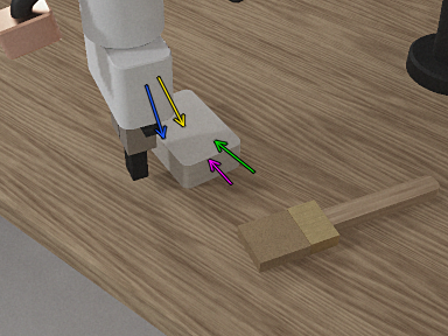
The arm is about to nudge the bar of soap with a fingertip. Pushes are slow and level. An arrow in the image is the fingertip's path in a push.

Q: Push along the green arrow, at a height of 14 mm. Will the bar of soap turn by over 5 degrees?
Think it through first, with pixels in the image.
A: The push goes from (253, 171) to (215, 141).
In the image, it goes mostly left.
The center of mass is at (187, 136).
The push's line passes above the center of mass.
Pushing left, above the center of mass, turns it counterclockwise.
Answer: Yes.
